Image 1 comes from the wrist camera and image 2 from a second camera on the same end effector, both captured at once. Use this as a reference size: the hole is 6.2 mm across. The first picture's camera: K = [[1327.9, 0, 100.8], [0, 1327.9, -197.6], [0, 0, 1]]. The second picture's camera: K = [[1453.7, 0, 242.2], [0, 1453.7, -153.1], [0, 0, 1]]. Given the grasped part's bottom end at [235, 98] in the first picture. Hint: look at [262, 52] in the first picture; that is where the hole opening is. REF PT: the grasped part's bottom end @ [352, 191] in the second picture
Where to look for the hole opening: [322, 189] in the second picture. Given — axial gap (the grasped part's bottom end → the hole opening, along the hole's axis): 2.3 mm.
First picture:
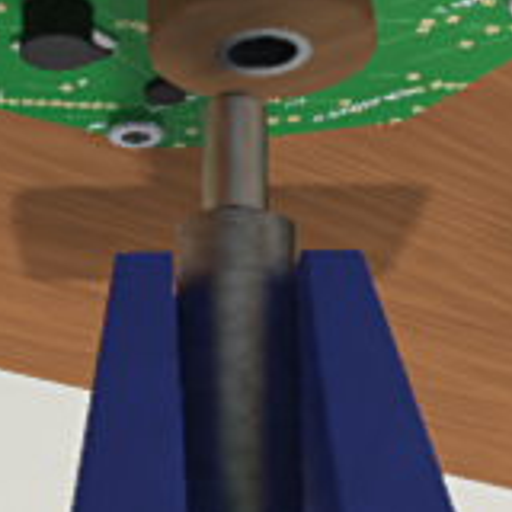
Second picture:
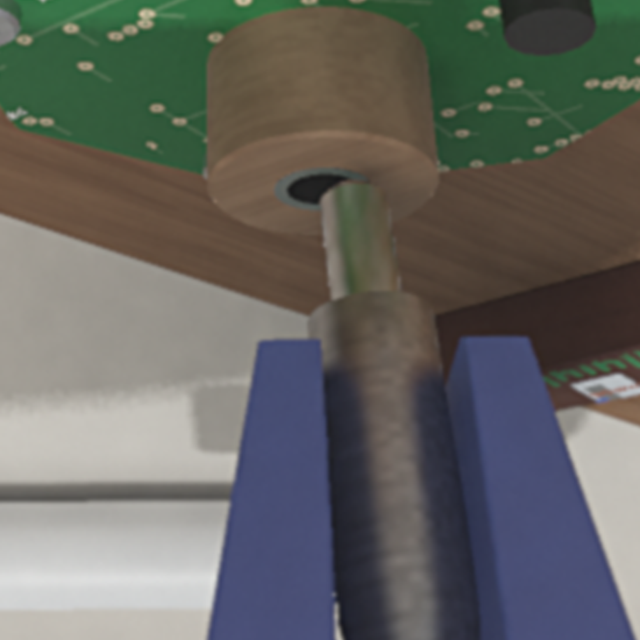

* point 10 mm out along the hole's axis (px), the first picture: [273, 163]
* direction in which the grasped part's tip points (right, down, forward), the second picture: [-0.07, -0.73, 0.68]
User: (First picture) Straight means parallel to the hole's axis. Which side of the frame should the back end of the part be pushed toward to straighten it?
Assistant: Right
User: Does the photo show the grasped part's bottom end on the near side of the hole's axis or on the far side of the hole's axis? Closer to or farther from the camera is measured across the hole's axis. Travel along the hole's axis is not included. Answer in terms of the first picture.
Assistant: far side
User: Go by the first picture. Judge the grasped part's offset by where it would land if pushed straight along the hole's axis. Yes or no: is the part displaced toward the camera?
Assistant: No
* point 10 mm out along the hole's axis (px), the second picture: [328, 304]
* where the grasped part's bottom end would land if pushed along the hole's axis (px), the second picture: [351, 166]
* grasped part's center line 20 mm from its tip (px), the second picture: [385, 438]
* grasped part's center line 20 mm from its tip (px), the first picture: [237, 340]
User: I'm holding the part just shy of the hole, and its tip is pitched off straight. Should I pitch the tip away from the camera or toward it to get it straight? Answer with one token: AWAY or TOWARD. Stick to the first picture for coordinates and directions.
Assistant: AWAY
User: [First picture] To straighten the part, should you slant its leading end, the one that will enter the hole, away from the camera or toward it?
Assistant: away
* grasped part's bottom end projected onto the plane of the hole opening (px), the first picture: [233, 75]
